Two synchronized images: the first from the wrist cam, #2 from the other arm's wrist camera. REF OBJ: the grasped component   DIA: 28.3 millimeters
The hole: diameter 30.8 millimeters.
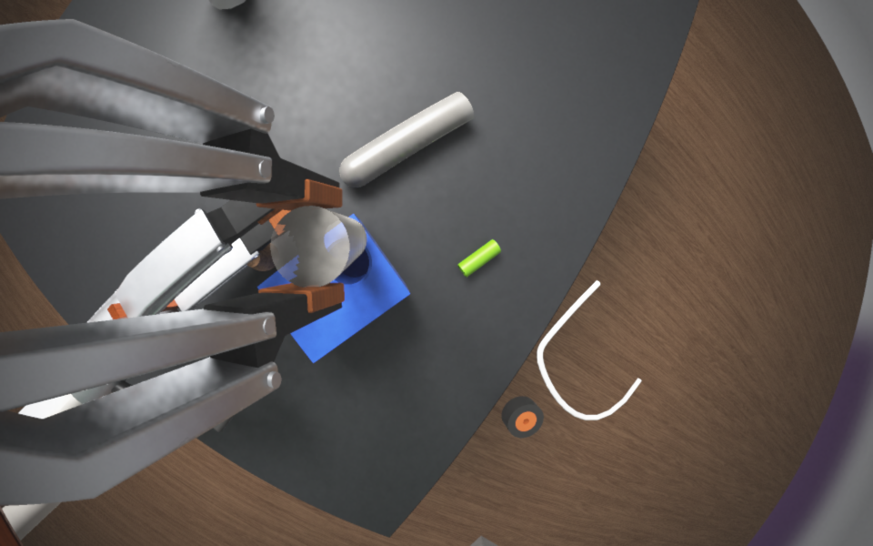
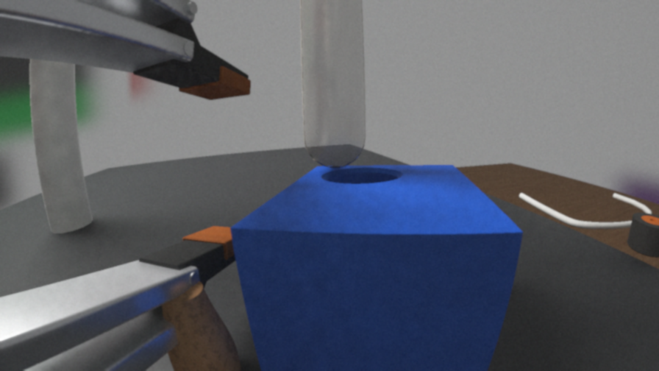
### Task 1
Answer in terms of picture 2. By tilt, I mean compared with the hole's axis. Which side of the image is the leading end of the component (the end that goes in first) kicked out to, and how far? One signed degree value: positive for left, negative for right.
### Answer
1.6°
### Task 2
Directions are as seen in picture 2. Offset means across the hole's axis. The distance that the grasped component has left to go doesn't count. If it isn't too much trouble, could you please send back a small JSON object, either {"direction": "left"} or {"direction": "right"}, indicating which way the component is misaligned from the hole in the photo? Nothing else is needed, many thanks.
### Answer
{"direction": "left"}
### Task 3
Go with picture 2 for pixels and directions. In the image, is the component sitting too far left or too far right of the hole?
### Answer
Left
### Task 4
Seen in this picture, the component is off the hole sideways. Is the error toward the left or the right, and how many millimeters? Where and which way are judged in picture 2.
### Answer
Toward the left, 11.6 mm
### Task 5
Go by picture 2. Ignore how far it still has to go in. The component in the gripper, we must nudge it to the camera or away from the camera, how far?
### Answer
To the camera, 12.1 mm.
